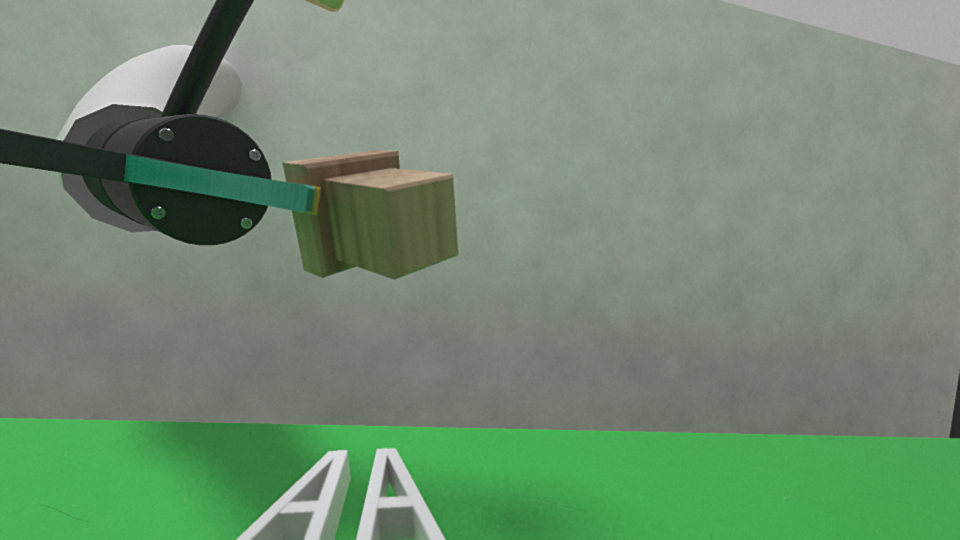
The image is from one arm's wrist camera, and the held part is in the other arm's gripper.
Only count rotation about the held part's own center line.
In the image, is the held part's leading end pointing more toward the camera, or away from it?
Toward

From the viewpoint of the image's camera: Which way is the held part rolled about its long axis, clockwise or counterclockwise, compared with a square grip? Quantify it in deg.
Counterclockwise, 20°
